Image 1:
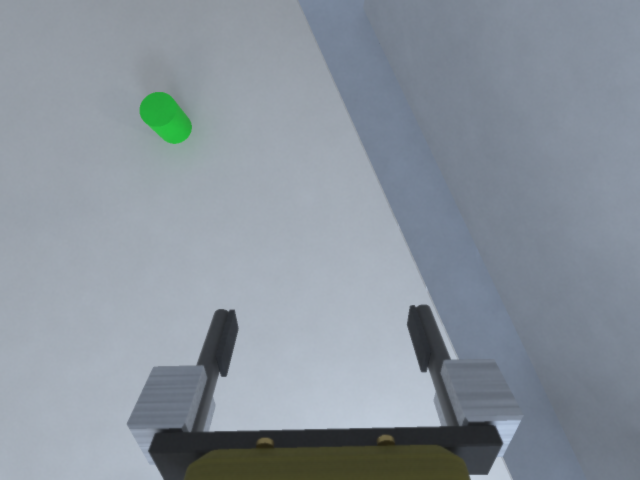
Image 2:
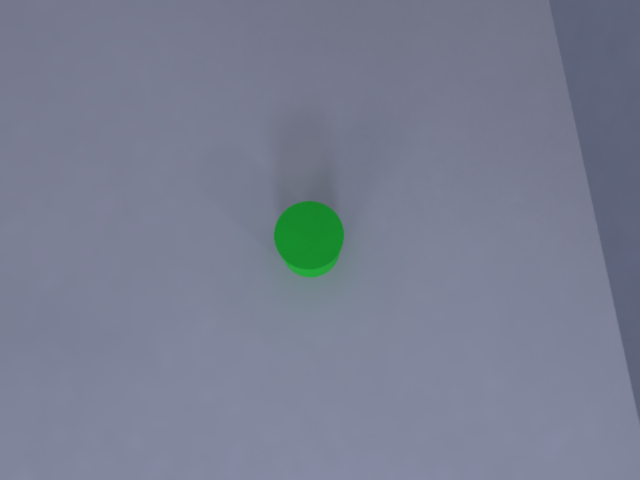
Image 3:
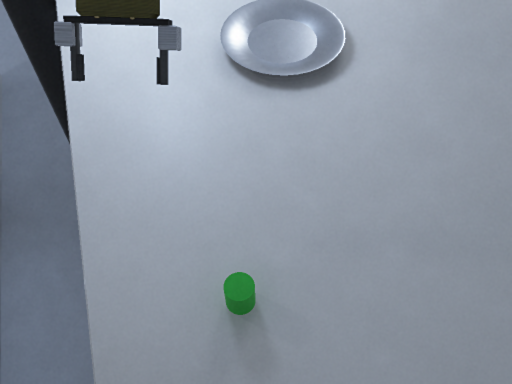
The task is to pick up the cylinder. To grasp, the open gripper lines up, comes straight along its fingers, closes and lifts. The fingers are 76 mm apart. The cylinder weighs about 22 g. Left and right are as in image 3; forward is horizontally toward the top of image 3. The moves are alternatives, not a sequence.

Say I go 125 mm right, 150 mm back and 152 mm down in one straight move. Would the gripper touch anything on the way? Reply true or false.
true

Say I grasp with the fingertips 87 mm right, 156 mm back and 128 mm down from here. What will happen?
A finger hits the cylinder on the way in.

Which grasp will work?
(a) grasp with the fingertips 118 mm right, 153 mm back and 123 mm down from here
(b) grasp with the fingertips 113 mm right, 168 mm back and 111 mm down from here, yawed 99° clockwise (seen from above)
(b)
